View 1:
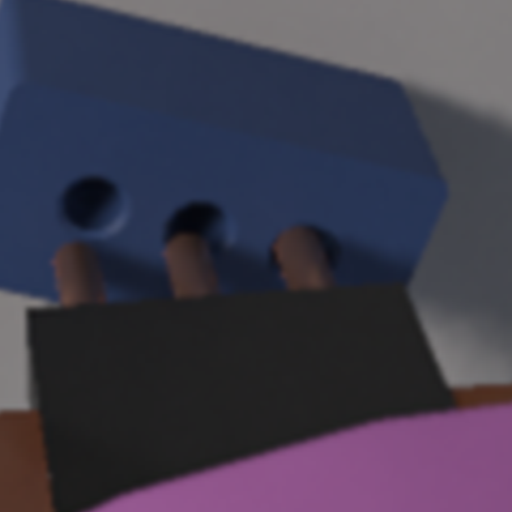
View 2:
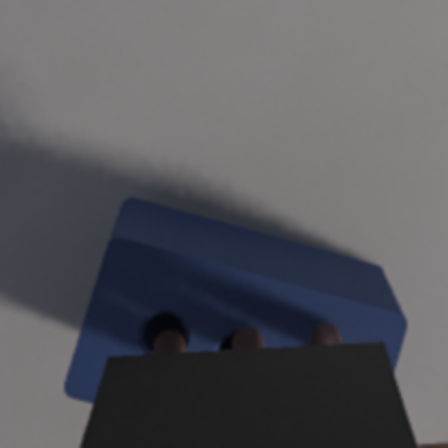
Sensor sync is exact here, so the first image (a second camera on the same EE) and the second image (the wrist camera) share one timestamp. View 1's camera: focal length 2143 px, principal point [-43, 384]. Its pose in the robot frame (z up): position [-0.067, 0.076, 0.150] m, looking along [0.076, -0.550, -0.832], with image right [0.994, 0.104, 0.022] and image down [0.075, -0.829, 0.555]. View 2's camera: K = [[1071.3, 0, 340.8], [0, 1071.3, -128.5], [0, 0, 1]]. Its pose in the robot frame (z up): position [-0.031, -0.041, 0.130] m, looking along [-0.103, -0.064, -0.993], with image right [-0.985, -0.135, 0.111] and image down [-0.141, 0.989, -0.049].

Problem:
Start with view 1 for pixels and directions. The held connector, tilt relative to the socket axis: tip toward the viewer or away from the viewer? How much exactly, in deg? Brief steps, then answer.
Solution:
Tip at [186, 252]
20 mm back along its center line: [228, 407]
If it were straight, that would be at [221, 409]
The difference has a component of 0.2 px away from the viewer
At about 12.69 px/mm, that's 0.2 / 12.69 = 0.0 mm
Its back end leans asin(0.0 / 20) = 0° that way
=> 0 degrees

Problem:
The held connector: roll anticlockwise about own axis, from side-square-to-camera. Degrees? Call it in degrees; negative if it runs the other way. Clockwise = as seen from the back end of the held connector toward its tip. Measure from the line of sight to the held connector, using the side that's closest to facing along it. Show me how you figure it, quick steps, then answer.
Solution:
Across its tip, its midline runs from [56, 261] to [317, 244]
Square to the camera, that would run from [60, 287] to [314, 217]
So it's rolled about 13° clockwise
=> -13

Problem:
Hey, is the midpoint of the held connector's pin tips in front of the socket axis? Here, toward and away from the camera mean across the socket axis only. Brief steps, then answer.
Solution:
View 1: tip at [186, 252], socket at [199, 232]
View 2: tip at [248, 341], socket at [238, 355]
Let g be the gap along the axis, d the offset away from view 1's camera, and s the offset to the right in view 1
s ≈ -1.2 mm
In view 1 it looks 1.2 mm out along the axis: 0.51 g + 0.86 d + 0.01 s = 1.2
In view 2 it looks -1.2 mm out along the axis: 0.36 g - 0.92 d + 0.16 s = -1.2
Solving: g = 0.3 mm, d = 1.2 mm
=> no

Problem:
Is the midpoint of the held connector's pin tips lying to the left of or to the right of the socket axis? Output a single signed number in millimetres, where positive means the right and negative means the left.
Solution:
-1.2

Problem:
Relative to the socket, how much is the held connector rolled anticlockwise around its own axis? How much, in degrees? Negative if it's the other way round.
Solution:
18

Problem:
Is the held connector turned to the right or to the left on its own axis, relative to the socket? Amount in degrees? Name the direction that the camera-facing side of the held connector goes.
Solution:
18 degrees left
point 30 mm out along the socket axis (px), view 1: [257, 479]
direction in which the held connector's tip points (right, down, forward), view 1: [-0.05, -0.55, 0.83]
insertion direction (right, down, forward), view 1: [-0.02, -0.55, 0.83]
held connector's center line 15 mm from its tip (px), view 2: [248, 407]
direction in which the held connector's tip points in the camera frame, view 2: [-0.09, 0.04, 1.00]
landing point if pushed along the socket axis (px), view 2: [248, 340]
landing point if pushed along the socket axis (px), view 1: [186, 250]
